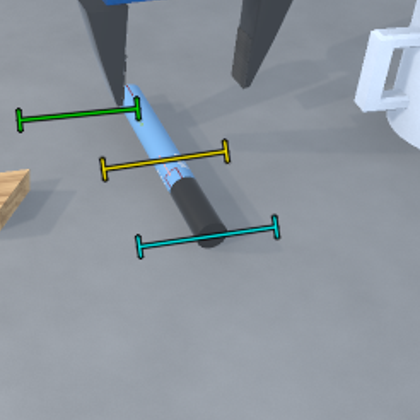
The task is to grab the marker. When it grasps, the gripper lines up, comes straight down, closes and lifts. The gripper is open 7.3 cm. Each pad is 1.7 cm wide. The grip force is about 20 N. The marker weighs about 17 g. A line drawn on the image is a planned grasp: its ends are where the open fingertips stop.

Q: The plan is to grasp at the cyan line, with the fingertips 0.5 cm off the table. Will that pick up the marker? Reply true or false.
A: true
